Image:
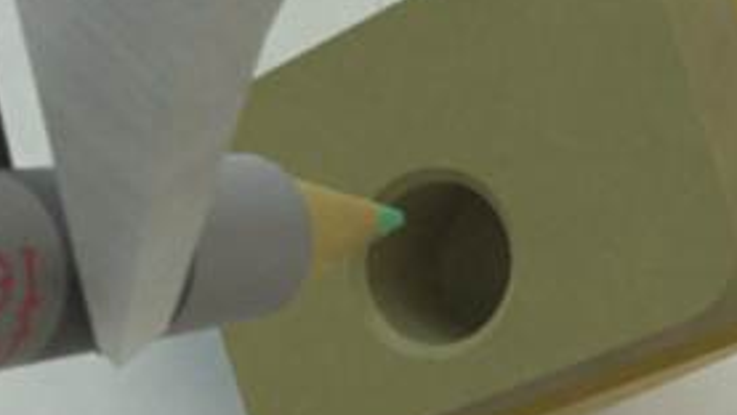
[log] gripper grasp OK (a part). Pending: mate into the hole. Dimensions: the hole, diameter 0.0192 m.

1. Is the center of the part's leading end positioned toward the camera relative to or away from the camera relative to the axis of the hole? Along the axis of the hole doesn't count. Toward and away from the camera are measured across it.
Toward

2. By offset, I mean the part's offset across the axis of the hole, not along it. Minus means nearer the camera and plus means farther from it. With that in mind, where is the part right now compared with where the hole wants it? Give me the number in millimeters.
-3.8 mm

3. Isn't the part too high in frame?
Yes

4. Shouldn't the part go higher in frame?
No

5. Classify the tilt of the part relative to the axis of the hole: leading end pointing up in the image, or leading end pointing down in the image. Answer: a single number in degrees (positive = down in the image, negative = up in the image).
-4

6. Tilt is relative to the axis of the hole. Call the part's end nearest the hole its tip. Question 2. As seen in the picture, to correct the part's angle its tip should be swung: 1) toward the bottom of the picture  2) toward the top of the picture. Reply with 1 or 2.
1

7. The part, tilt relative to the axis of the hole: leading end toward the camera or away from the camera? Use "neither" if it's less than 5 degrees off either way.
neither
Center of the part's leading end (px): (397, 218)
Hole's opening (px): (431, 264)
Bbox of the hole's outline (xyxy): [360, 180, 506, 346]
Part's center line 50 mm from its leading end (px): (137, 252)
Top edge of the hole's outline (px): (434, 180)
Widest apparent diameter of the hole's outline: 166 px
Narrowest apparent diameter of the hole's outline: 145 px
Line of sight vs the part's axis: 28 degrees
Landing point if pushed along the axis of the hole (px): (462, 219)
